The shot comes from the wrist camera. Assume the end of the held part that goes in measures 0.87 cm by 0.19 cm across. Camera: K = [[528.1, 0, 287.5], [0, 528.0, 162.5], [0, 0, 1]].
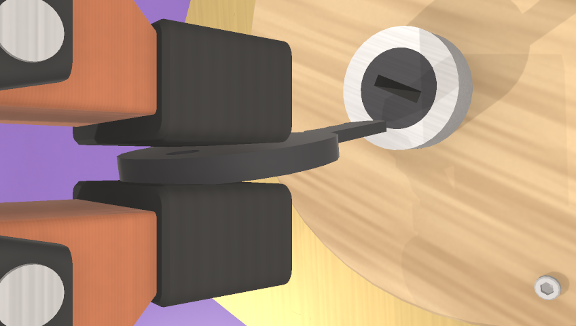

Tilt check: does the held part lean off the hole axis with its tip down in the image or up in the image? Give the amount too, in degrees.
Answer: 6 degrees up

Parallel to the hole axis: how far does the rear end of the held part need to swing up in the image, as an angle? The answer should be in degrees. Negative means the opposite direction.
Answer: 6

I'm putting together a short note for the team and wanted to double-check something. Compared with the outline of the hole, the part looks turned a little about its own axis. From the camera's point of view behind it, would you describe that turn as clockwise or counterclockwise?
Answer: Counterclockwise

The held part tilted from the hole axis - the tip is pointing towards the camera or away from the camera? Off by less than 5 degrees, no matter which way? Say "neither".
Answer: neither

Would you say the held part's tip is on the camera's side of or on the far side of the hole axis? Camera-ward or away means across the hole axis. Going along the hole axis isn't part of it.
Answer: Far side

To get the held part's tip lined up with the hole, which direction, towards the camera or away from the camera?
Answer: Towards

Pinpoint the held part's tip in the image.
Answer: (371, 125)

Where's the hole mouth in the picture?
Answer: (397, 88)

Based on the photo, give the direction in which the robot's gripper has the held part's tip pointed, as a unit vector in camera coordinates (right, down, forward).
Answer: [0.59, -0.15, 0.79]

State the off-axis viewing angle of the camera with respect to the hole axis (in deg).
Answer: 24

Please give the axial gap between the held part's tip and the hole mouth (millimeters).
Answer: 2.1

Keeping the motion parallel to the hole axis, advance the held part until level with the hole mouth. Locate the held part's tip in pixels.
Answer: (376, 125)

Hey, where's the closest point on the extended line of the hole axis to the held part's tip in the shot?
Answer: (392, 87)
